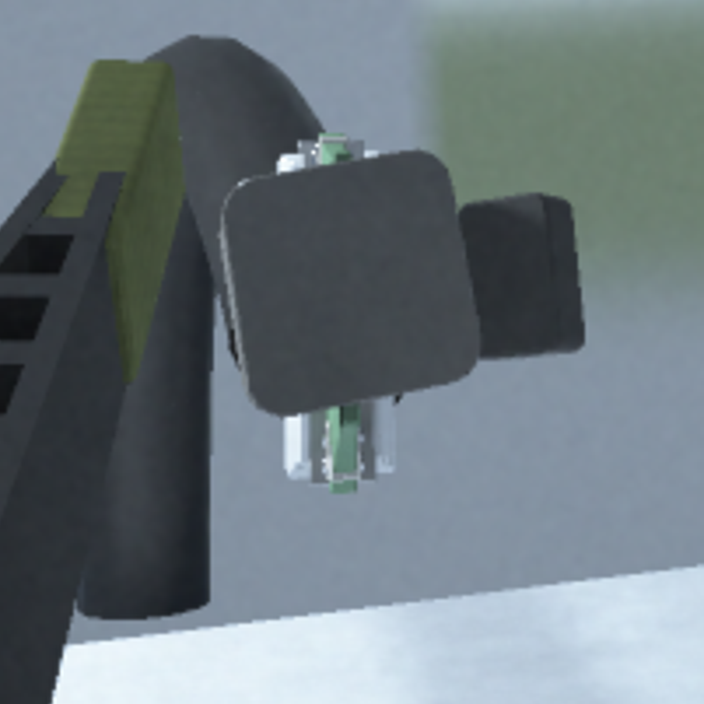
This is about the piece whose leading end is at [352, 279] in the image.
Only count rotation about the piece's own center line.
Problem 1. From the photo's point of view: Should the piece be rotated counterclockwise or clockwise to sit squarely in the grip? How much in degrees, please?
clockwise, 8°
